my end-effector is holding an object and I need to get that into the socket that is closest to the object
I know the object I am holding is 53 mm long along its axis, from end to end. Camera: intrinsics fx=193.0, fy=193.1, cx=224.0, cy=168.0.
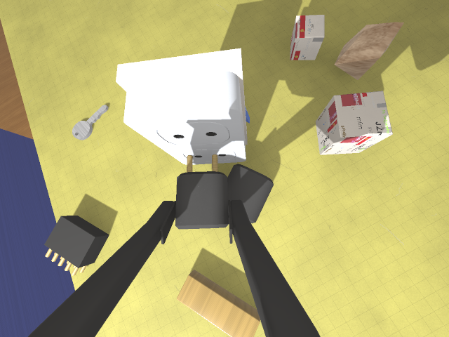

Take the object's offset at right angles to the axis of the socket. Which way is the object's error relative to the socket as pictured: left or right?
Left

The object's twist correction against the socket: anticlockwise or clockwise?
The twist correction is anticlockwise.

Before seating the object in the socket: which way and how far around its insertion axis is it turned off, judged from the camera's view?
clockwise 8°
